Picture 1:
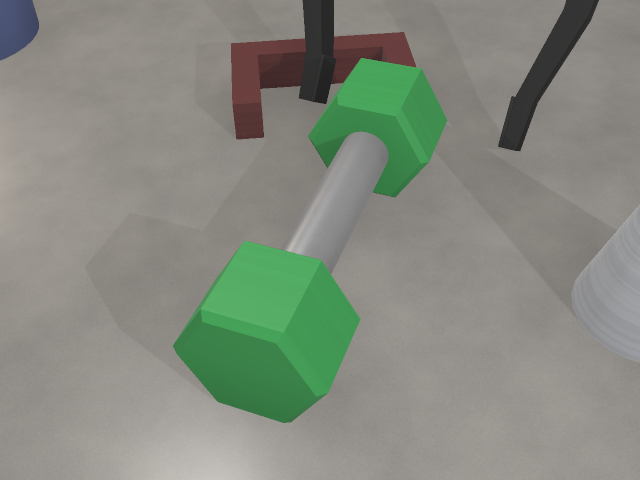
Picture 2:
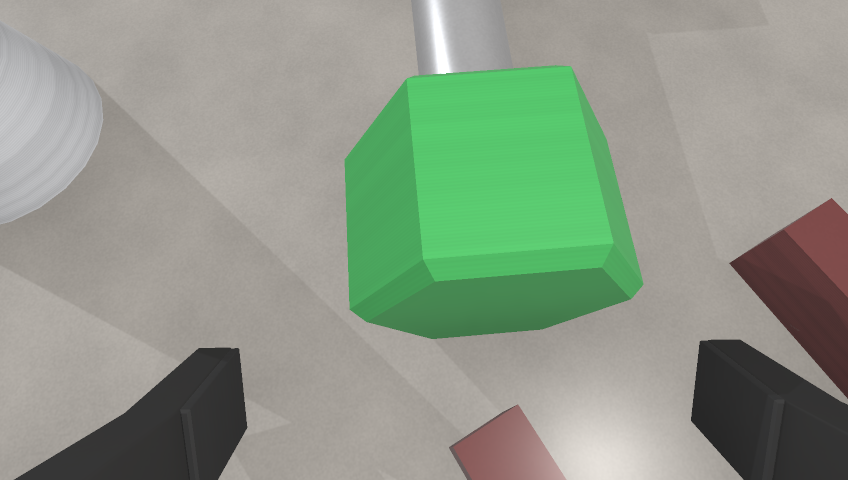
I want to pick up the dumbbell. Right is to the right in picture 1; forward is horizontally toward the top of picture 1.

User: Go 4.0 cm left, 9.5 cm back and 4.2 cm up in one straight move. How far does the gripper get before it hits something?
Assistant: All the way
